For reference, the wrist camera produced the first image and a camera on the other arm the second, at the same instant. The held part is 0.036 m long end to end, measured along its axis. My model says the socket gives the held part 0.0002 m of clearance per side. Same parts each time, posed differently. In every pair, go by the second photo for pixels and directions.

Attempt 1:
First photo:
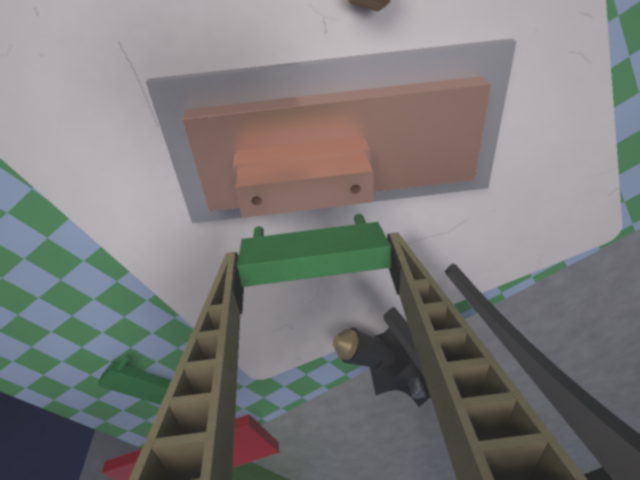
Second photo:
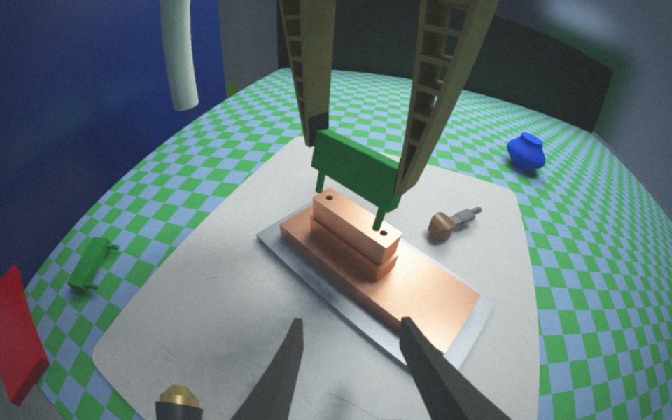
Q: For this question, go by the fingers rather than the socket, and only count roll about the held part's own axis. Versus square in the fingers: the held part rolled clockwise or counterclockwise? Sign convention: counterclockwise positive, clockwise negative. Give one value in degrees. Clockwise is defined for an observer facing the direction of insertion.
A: 0

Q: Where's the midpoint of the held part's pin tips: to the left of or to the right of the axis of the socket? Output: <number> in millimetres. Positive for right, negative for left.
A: -5.8

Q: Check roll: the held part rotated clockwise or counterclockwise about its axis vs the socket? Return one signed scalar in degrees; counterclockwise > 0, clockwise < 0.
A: 0

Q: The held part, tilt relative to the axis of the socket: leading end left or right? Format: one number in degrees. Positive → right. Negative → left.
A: -8

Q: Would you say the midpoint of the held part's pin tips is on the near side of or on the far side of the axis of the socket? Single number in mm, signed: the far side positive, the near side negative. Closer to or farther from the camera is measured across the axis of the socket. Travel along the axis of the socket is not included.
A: -6.7
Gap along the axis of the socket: 8.8 mm

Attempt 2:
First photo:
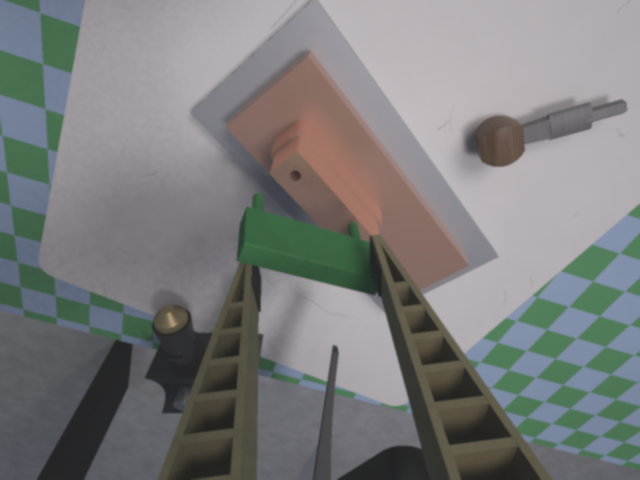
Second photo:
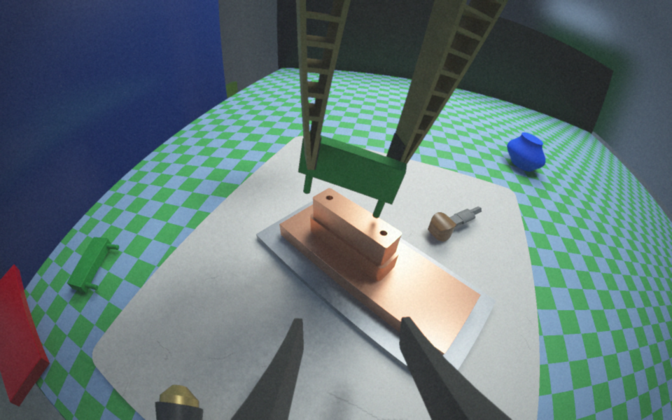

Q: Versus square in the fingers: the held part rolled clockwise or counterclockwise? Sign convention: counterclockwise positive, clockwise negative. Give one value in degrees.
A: -28

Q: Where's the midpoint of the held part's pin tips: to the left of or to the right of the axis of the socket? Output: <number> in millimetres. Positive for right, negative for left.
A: -8.7

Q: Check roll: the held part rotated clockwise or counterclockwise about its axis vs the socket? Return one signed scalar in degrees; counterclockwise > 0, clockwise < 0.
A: 28

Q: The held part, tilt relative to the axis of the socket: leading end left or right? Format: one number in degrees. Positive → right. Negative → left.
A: -9

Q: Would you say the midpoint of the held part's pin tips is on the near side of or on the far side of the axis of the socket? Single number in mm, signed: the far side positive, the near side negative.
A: 1.1
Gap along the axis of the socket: 5.7 mm

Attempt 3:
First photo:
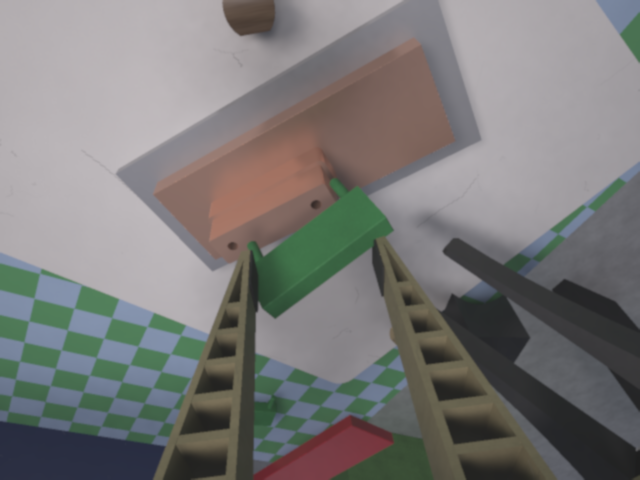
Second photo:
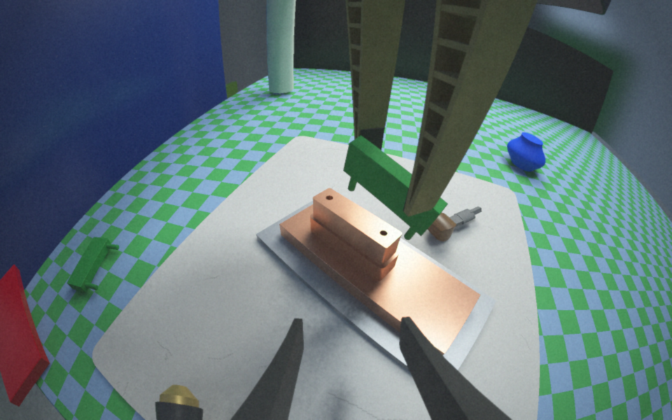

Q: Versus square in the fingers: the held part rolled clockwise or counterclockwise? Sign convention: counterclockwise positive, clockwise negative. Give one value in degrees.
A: 25

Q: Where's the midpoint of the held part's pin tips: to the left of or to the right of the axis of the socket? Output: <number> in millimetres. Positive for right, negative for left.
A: 13.2

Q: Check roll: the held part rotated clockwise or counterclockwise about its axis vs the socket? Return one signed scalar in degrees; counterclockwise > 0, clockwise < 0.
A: 2

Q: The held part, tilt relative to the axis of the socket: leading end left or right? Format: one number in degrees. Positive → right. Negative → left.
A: -8

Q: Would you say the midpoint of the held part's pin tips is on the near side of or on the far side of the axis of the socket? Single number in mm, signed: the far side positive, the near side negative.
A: -2.4
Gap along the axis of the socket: 6.2 mm

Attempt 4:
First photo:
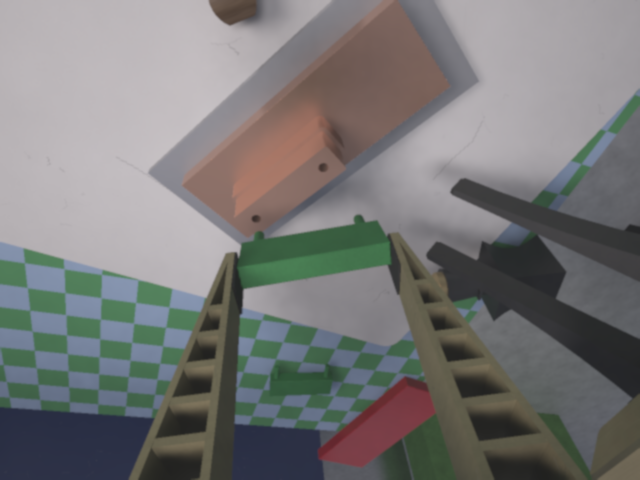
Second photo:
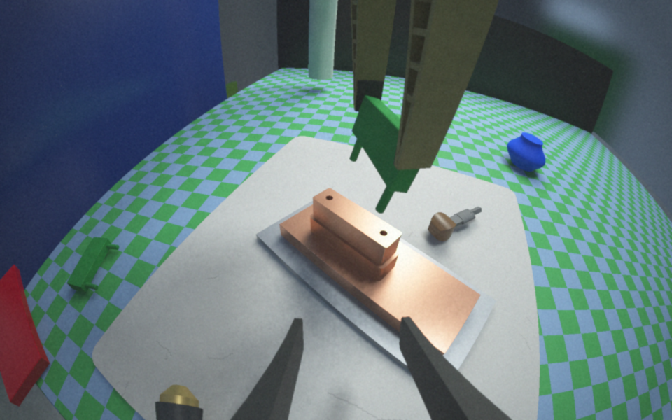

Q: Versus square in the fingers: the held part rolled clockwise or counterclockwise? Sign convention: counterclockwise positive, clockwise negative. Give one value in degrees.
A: 2

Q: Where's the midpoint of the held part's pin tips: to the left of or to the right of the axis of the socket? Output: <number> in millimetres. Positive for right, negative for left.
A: 3.0

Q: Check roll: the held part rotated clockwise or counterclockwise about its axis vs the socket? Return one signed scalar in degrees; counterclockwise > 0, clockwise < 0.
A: -32

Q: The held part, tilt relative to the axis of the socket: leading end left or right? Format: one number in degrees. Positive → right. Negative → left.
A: -14

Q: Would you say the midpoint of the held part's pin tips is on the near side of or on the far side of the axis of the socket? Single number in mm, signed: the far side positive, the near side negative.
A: -6.9
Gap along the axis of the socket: 27.9 mm
